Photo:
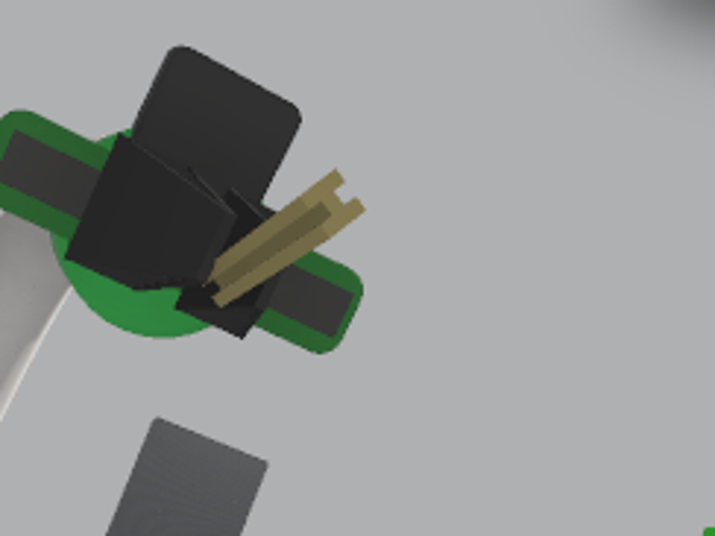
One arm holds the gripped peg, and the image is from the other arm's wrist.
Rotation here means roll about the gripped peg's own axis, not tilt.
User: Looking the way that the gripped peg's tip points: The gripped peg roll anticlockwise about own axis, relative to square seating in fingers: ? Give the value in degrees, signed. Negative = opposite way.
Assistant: +29.9
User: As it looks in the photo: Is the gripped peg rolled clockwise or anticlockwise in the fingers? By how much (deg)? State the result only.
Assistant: clockwise, 29.9°
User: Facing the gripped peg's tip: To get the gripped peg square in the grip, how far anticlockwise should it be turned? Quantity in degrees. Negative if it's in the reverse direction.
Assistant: +29.9
